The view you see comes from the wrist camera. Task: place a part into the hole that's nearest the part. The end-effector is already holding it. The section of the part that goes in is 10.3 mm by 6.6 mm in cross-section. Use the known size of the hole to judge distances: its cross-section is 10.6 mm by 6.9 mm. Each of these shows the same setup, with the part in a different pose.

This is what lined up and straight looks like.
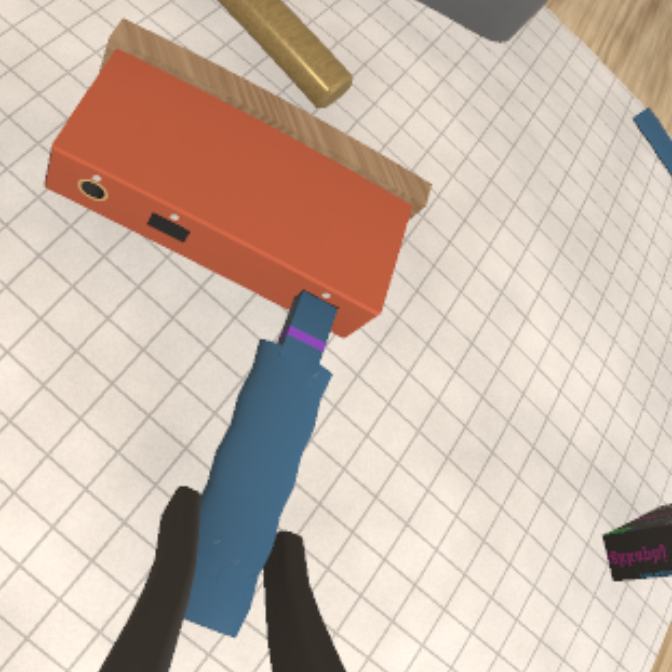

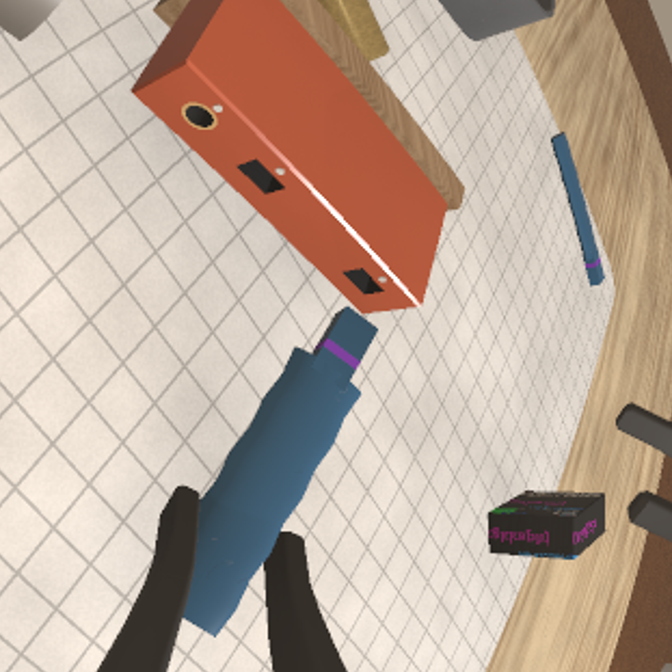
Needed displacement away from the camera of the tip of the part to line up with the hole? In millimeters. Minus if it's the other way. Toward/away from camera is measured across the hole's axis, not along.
-0.5
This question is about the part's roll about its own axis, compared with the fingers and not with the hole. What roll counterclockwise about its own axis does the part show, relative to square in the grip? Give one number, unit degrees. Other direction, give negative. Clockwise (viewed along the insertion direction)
0
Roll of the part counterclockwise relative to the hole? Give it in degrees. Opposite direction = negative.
26
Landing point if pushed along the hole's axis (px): (368, 284)
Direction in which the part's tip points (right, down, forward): [0.51, -0.78, 0.36]

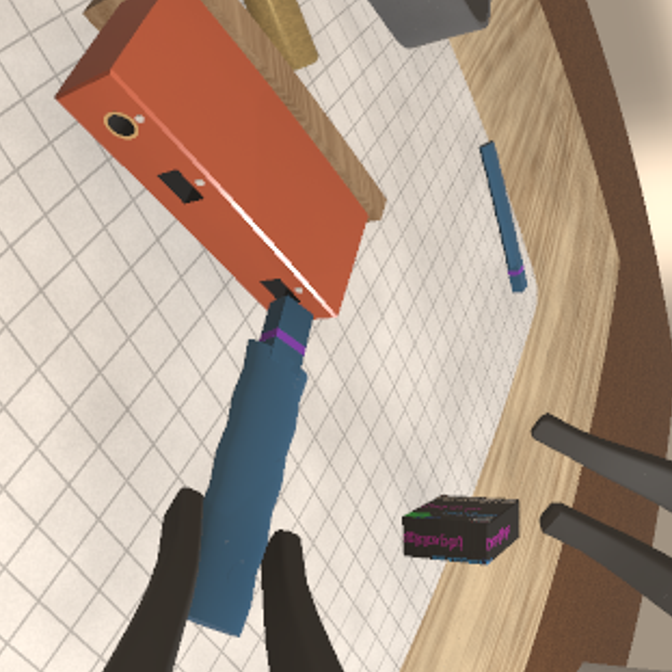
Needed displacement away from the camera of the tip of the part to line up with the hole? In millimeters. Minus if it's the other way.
-1.7
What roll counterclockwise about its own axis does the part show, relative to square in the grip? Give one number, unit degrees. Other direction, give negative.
-19
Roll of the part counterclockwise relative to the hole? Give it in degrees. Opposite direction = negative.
13
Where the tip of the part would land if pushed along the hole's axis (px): (294, 300)
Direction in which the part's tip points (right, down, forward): [0.25, -0.83, 0.50]

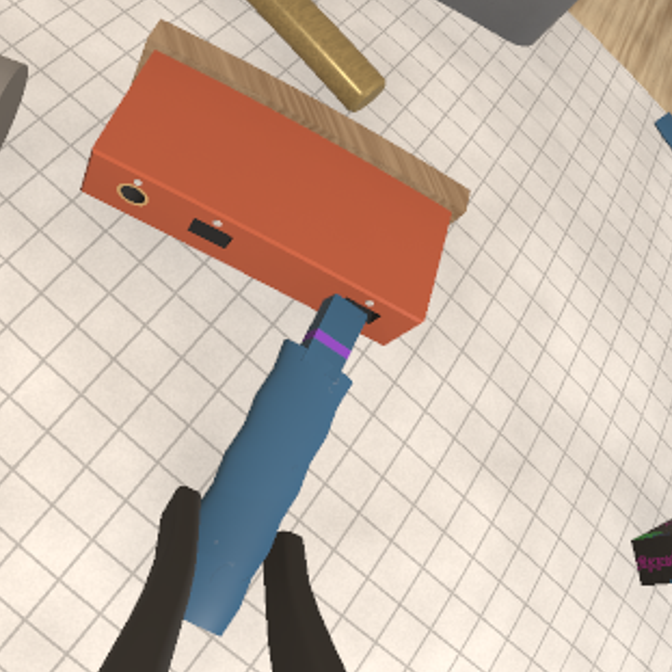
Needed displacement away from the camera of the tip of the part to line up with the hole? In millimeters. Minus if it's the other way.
3.3
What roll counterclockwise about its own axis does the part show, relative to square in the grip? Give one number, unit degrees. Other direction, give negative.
-5
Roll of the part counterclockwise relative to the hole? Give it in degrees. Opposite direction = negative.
-5
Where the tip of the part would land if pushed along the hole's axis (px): (348, 300)
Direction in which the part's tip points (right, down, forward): [0.46, -0.83, 0.31]

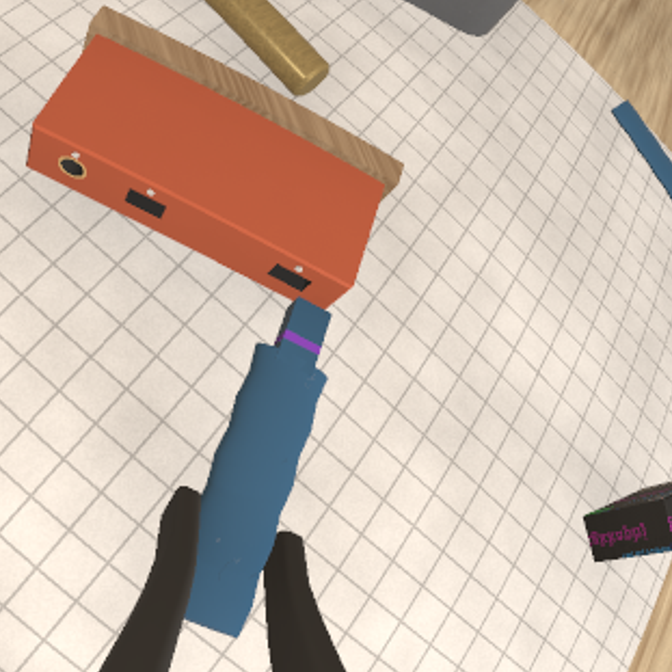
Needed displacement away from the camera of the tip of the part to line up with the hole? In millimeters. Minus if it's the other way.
-2.3
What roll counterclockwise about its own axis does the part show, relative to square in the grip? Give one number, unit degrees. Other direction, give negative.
0
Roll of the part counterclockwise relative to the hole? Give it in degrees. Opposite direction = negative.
0
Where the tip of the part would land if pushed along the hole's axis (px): (315, 292)
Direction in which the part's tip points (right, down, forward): [0.33, -0.82, 0.47]
